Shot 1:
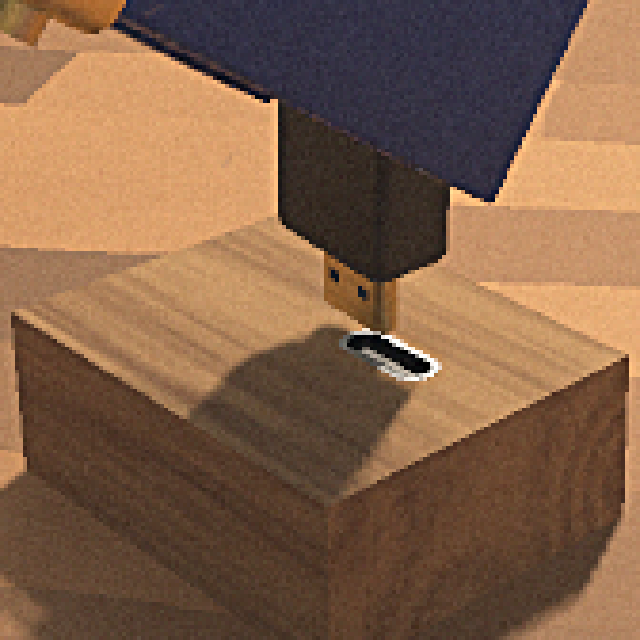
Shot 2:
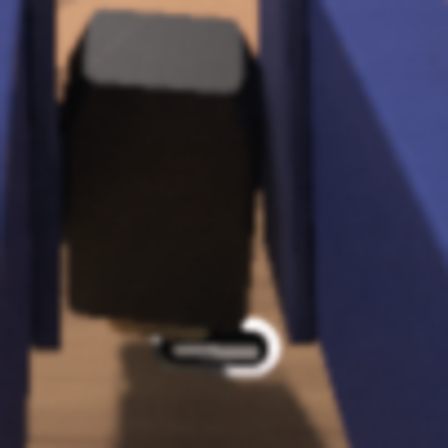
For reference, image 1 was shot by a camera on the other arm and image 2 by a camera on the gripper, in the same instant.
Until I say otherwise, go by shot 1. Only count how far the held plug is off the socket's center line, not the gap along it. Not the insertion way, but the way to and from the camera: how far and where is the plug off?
3.9 mm too far from the camera

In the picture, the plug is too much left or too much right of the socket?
Too much left

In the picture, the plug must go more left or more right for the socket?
More right

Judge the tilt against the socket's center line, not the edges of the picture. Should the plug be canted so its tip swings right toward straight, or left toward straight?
Right

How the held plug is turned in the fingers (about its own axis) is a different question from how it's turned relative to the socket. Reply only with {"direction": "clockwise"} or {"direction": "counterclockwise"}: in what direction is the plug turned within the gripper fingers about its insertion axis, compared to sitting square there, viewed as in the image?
{"direction": "clockwise"}

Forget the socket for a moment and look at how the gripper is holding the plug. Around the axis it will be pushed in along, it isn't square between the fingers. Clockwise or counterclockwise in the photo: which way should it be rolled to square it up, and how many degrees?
counterclockwise, 7 degrees

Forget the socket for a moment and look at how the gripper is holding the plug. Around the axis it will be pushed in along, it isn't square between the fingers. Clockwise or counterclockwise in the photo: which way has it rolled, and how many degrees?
clockwise, 7 degrees

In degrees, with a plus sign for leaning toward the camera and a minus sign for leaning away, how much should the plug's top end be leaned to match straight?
-4°

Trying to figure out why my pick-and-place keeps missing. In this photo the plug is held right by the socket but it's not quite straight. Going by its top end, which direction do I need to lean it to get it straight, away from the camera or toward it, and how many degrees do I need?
Away from the camera, 4°

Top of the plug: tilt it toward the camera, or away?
Away
